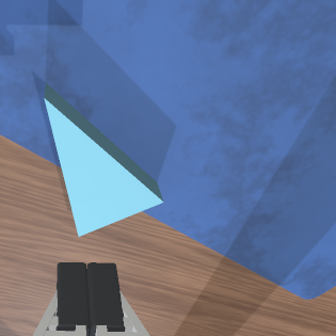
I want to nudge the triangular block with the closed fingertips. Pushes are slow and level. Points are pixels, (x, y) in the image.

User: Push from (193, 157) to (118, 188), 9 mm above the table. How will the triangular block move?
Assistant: It slides, and turns clockwise by about 30° (seen from above).
